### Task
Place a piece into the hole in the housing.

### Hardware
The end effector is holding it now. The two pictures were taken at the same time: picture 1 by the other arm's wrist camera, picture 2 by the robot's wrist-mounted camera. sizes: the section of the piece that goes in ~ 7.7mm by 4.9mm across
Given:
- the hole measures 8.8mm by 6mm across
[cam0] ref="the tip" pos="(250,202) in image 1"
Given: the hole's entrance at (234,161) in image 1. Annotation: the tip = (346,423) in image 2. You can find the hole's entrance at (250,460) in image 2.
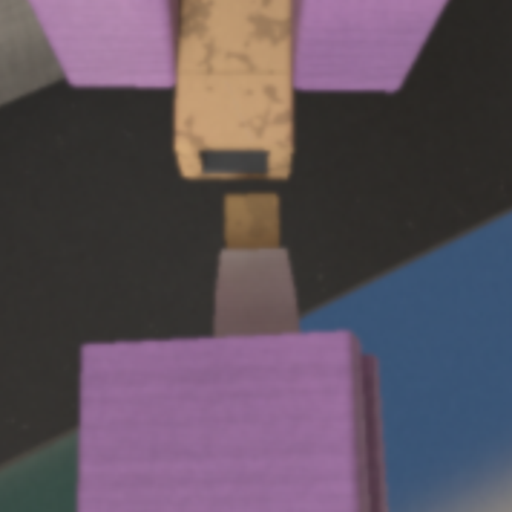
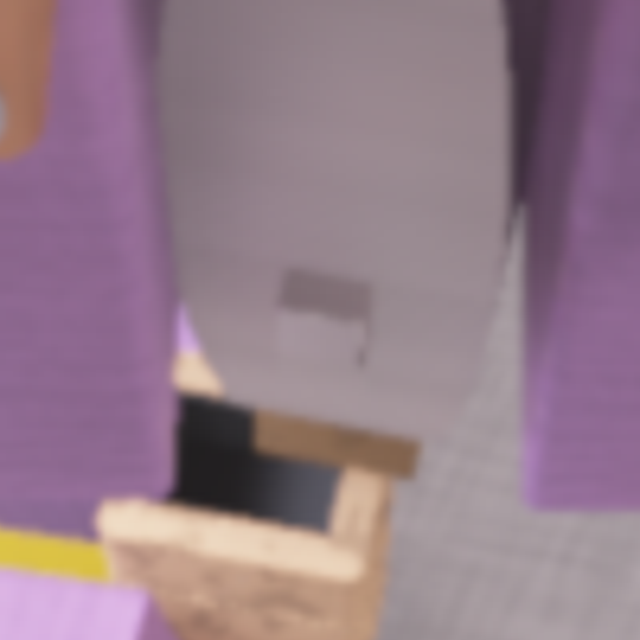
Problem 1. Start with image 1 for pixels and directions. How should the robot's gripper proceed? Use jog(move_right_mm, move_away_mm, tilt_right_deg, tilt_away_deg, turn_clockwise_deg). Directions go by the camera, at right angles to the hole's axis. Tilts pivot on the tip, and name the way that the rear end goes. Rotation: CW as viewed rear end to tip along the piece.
jog(-1.6, -4.5, -3, 1, -1)

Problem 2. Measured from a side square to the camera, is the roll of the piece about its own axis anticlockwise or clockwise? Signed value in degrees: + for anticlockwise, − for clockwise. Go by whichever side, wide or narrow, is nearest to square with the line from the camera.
-2

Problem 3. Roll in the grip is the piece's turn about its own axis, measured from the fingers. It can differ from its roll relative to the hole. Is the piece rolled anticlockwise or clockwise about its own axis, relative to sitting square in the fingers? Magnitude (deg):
Clockwise, 11 deg
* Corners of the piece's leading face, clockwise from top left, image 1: (225,194), (277,193), (273,210), (225,211)
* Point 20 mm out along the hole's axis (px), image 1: (231,378)
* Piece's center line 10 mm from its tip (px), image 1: (254,305)
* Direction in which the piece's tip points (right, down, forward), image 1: [-0.03, -0.98, 0.22]
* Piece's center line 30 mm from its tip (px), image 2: (356,25)
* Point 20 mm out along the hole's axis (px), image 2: (238,255)
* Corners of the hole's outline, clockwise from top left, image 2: (176,390), (350,422), (326,532), (150,499)
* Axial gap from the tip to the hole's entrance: 3.0 mm
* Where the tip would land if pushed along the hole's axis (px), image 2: (346,450)
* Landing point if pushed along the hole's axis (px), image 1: (250,172)

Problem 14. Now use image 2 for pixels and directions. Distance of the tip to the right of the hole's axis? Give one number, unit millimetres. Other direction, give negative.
4.7

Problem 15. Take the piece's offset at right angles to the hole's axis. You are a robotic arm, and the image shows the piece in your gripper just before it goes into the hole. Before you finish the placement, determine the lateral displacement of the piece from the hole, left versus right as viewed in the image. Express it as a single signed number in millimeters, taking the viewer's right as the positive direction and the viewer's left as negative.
+4.7 mm
